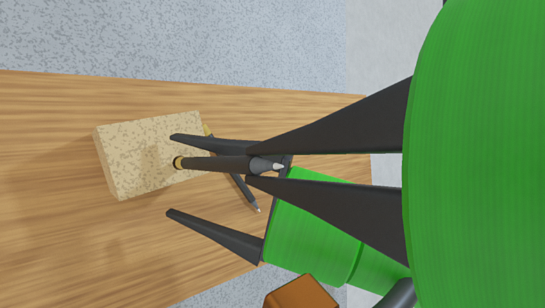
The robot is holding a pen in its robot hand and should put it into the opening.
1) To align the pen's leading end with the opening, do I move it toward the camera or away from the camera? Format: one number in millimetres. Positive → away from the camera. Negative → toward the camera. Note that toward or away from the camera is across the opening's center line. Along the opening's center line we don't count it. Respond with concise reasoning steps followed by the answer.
Leading end at x=181, y=162, opening at x=180, y=162
Gap along the axis ≈ 6.3 mm
Pushed straight in, it lands at x=178, y=162
Its miss has a component of 1.4 px toward the camera
Scale that way ≈ 1.17 px/mm
Offset = 1.4 / 1.17 = 1.2 mm
Answer: 1.2
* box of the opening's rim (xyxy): [172, 155, 187, 170]
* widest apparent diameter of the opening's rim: 15 px
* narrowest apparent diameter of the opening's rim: 15 px
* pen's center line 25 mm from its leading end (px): x=191, y=163
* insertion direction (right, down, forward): [-0.61, 0.01, 0.79]
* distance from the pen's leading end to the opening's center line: 1.2 mm
